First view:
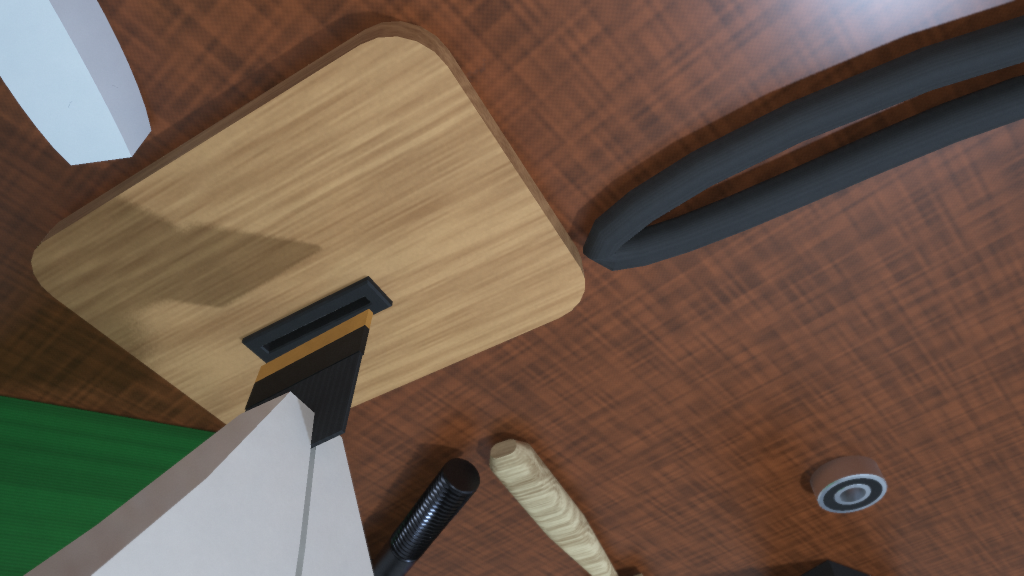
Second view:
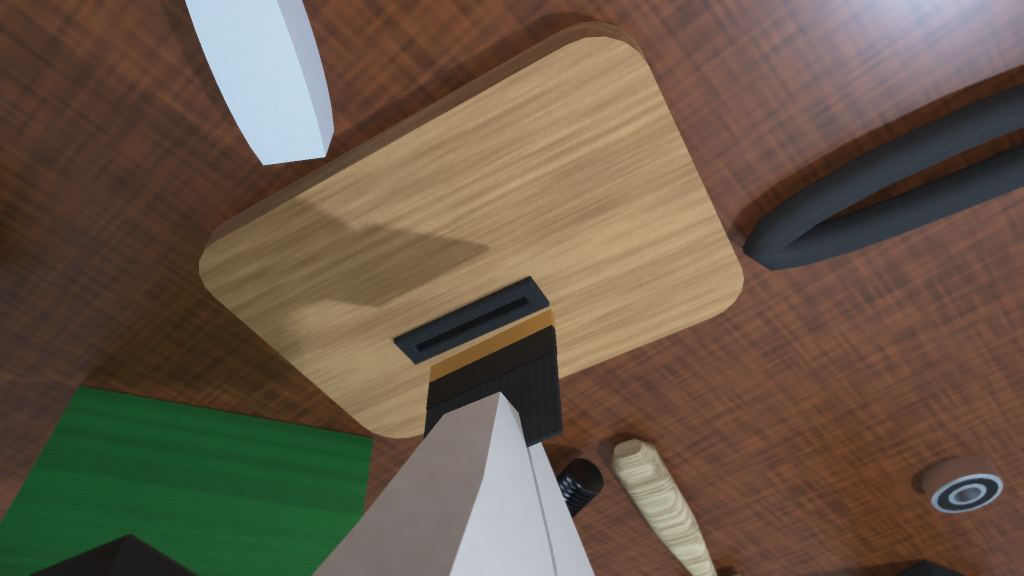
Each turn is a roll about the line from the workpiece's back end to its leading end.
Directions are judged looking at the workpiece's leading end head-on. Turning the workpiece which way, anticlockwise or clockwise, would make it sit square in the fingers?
Anticlockwise

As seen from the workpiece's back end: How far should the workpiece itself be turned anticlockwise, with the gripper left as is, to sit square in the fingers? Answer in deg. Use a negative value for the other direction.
-3

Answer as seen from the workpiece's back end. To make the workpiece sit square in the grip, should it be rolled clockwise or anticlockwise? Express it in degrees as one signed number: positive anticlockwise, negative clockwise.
-3

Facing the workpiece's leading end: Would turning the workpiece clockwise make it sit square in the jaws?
No
